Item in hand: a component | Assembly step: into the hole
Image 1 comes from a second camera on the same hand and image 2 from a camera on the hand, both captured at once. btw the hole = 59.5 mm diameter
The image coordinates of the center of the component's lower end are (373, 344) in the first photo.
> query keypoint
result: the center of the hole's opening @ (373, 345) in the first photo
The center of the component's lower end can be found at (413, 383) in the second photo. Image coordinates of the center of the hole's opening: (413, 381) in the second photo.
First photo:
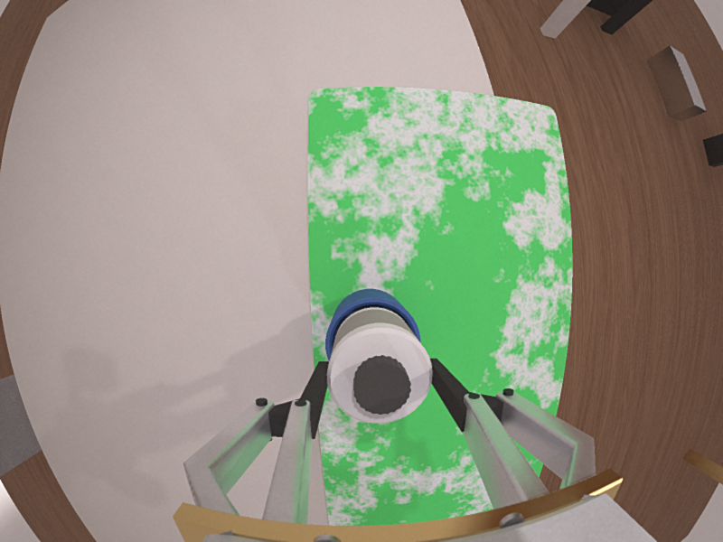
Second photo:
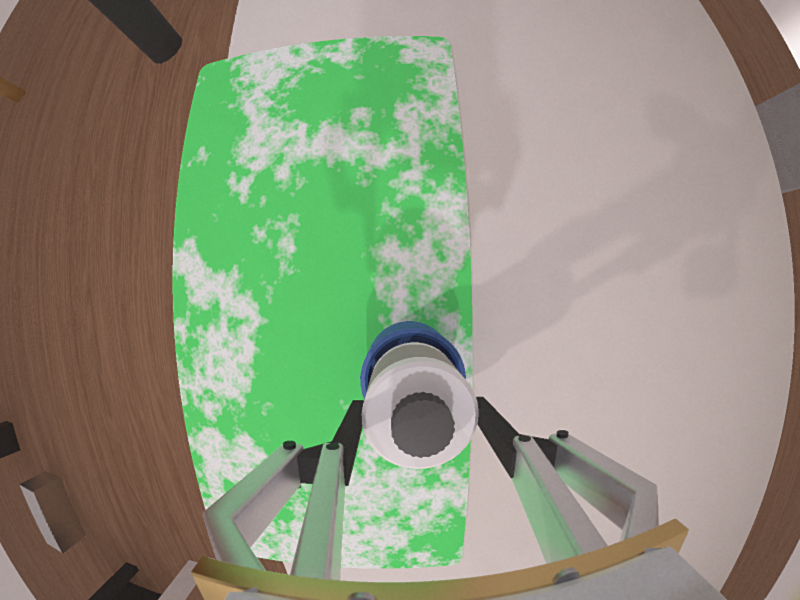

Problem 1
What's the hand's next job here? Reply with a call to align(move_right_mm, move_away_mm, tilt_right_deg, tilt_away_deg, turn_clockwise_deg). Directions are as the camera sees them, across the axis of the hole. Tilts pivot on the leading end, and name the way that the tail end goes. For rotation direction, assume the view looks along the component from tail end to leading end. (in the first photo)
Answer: align(-0.3, 1.2, 0, 0, 0)
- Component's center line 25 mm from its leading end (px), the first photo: (375, 355)
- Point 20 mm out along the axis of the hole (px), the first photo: (375, 353)
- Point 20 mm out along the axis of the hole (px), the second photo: (415, 389)
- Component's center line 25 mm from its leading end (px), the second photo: (415, 395)
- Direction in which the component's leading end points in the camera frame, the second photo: [0.00, 0.00, 1.00]
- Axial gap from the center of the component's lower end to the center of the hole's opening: 2.5 mm
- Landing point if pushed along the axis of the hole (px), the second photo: (413, 382)
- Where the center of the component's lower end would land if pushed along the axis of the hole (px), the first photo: (373, 343)
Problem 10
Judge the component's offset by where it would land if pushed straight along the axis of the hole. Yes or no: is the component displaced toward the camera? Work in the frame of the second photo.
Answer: No
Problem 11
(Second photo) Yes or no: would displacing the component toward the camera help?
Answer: Yes
